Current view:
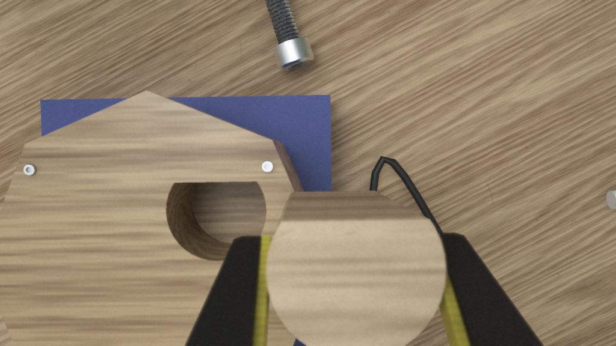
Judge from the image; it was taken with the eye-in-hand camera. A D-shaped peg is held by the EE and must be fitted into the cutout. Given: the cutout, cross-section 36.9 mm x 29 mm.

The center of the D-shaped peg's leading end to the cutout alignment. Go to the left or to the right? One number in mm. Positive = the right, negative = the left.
-42.9
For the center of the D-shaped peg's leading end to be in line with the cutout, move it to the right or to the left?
left
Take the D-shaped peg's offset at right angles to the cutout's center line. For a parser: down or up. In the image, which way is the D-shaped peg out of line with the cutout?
down
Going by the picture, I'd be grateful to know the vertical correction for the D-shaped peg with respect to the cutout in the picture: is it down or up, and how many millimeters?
Up, 3.1 mm
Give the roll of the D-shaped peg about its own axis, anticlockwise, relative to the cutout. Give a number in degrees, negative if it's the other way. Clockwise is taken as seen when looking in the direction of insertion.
0.0
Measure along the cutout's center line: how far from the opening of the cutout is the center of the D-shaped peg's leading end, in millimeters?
Hard to tell when looking along the axis: roughly 0 to 3 mm. A side view would help.
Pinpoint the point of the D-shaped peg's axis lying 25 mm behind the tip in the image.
(338, 230)
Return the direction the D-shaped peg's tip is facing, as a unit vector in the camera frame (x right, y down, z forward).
[-0.01, -0.04, 1.00]
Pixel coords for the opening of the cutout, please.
(216, 210)
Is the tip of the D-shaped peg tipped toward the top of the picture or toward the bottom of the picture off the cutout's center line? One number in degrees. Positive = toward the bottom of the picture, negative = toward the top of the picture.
-0.1
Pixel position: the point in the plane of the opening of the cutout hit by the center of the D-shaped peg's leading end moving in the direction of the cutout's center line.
(333, 219)
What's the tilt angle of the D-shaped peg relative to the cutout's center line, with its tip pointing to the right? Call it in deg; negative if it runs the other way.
-2.0
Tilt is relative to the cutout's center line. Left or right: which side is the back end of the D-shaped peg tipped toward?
Right
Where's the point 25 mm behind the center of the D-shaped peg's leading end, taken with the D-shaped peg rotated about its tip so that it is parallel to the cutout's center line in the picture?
(335, 229)
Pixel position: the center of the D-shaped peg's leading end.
(333, 219)
